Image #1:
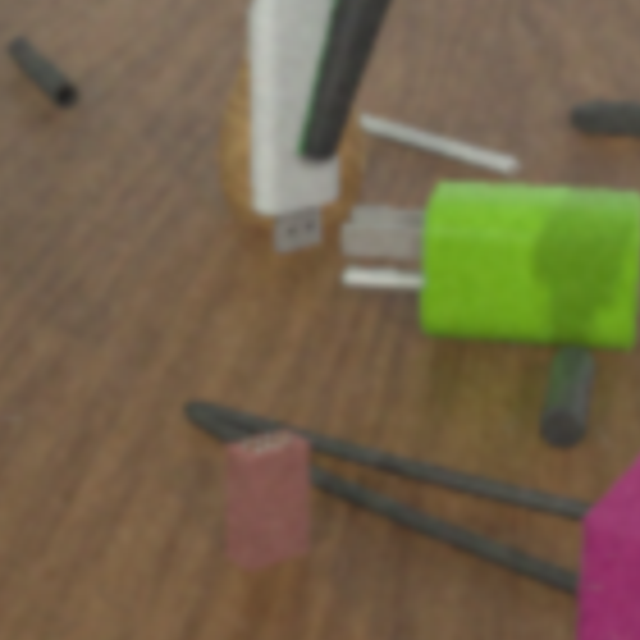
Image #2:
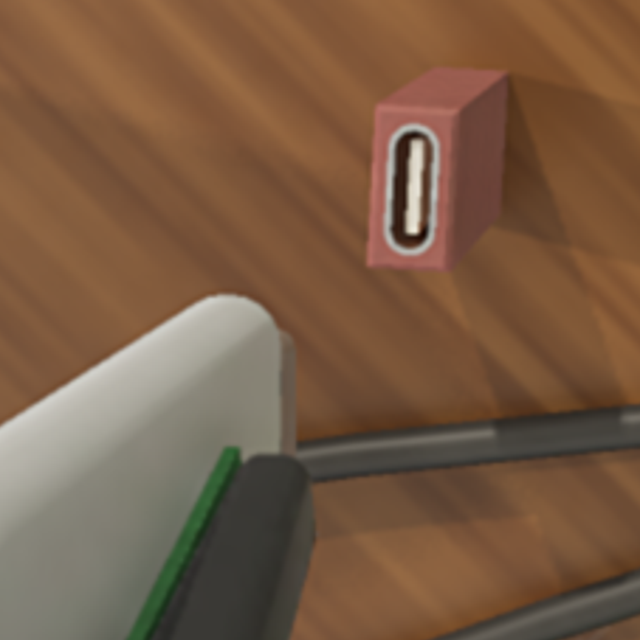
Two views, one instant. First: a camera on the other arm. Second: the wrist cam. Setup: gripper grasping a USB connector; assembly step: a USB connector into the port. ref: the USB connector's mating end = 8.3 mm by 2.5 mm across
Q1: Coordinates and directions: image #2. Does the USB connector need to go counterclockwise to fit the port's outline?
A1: No

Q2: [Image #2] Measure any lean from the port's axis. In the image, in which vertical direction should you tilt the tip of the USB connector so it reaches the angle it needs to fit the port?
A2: Up

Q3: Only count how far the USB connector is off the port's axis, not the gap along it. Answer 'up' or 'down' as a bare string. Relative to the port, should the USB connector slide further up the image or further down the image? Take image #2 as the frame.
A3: up

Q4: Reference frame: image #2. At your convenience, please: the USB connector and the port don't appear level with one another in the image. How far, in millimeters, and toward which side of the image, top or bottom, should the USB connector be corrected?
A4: Toward the top, 5.3 mm
